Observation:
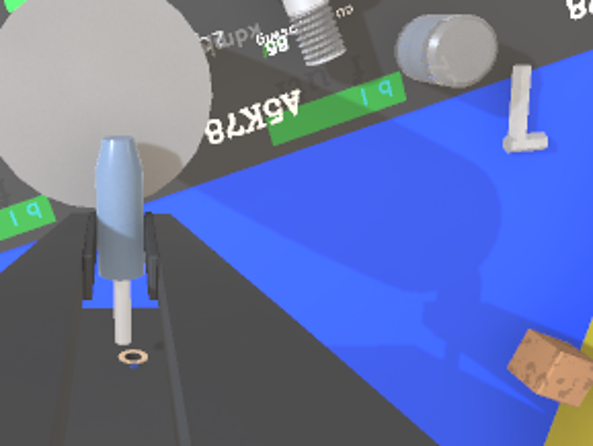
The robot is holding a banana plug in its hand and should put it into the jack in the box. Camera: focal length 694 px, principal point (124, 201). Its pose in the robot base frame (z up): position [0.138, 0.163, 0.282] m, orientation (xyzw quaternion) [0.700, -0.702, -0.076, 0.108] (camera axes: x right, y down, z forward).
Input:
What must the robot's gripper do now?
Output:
Shift the banana plug 0.24 cm to the right and 0.30 cm further from the camera. Then guide it straight in.
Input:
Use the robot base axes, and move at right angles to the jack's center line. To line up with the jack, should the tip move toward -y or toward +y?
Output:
-y
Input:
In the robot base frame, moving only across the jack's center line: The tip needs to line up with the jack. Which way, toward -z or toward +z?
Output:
-z
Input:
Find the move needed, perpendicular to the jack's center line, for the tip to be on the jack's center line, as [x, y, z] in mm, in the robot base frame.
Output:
[0.0, -2.6, -2.9]
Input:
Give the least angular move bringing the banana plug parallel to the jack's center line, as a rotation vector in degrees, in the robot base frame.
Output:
[0, 0, -1]
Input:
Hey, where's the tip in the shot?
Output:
(123, 343)
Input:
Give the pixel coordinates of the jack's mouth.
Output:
(133, 356)
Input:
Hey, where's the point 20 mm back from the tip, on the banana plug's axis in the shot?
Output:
(121, 264)
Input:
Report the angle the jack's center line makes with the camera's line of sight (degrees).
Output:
62
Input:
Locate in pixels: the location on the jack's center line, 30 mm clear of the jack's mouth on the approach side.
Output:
(134, 240)
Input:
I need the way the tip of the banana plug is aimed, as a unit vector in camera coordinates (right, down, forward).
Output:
[0.02, 0.97, 0.26]
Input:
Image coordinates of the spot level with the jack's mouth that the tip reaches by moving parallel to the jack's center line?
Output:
(123, 362)
